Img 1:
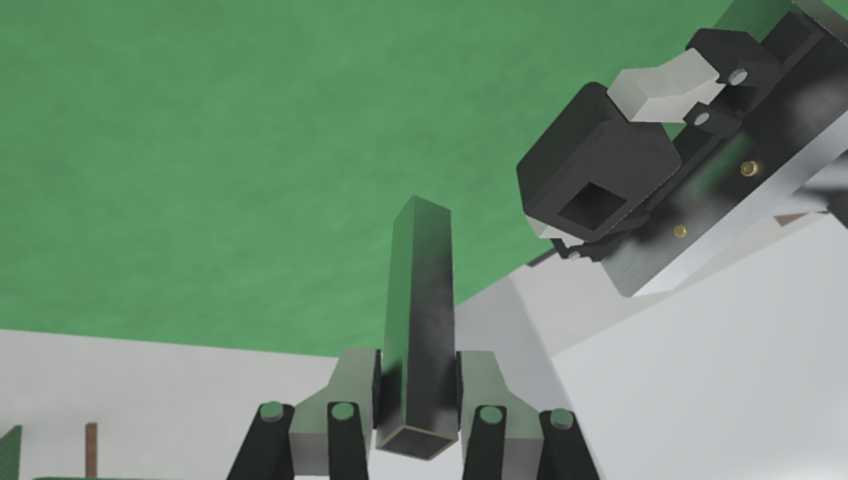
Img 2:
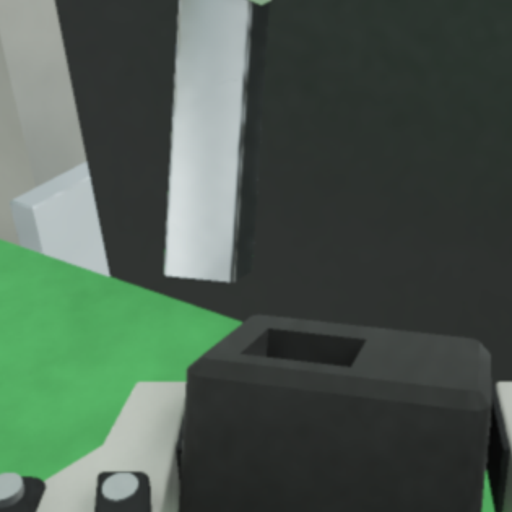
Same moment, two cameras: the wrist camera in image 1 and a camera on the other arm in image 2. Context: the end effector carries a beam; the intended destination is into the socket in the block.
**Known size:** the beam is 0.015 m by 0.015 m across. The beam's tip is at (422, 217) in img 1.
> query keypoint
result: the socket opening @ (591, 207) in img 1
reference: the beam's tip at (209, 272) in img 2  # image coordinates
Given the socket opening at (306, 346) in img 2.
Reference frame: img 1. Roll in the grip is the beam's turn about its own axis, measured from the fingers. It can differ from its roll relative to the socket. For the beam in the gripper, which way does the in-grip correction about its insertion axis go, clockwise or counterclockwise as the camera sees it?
counterclockwise
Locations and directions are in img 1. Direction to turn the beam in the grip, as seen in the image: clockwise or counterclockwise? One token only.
counterclockwise
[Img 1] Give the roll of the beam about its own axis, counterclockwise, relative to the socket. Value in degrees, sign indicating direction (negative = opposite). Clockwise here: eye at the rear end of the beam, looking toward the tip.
1
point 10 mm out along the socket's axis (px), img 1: (598, 228)
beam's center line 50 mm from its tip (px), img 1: (418, 344)
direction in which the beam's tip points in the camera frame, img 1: [0.02, -0.71, 0.70]
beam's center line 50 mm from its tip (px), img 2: (223, 32)
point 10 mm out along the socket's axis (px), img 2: (311, 280)
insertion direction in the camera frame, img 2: [-0.07, 0.99, 0.09]
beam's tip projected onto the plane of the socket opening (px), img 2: (209, 274)
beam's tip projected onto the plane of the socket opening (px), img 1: (422, 216)
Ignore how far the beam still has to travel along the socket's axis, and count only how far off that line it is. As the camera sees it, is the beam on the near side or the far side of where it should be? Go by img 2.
the far side
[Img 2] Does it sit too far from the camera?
Yes.
